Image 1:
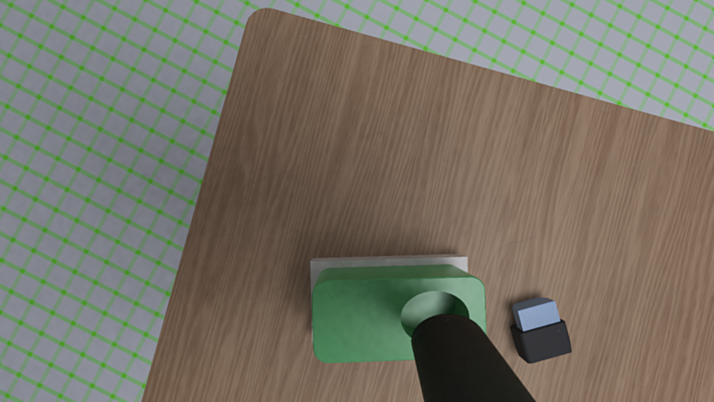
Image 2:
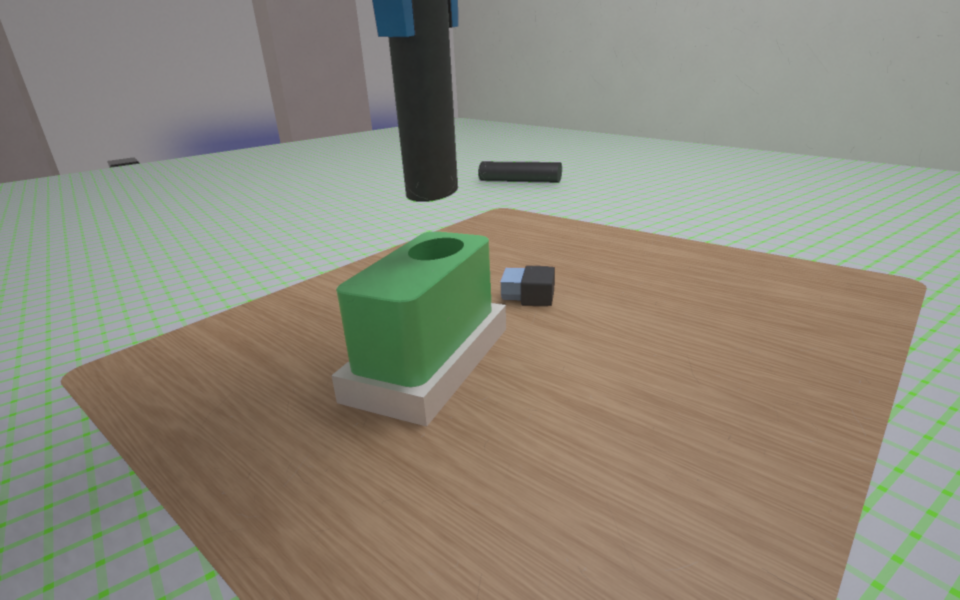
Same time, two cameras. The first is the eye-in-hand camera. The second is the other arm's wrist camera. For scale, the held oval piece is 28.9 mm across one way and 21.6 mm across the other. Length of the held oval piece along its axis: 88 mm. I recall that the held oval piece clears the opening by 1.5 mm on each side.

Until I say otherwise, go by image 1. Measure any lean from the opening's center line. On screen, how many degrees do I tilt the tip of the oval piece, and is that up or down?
3°, down
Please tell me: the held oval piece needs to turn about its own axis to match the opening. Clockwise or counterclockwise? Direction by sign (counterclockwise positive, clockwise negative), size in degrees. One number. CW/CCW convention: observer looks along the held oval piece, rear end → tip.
0
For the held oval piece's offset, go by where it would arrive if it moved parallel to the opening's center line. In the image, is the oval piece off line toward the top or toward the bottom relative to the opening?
Toward the bottom
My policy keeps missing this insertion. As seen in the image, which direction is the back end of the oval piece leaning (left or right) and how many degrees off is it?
Left, 4 degrees
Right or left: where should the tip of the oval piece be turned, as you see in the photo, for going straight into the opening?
left
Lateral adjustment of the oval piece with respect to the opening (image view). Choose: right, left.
Right
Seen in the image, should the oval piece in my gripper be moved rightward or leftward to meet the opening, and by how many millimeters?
Rightward, 1.2 mm
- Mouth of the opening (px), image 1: (435, 318)
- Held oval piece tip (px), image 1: (448, 340)
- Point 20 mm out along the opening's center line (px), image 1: (446, 331)
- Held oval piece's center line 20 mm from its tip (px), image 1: (458, 363)
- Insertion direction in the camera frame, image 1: [-0.03, 0.02, 1.00]
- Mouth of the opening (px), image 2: (436, 248)
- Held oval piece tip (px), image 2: (432, 190)
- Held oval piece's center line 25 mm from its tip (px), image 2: (427, 133)
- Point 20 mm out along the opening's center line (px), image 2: (432, 206)
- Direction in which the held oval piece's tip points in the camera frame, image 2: [0.04, 0.86, 0.52]
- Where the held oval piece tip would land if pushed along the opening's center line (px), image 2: (437, 249)
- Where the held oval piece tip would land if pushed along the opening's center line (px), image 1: (432, 320)
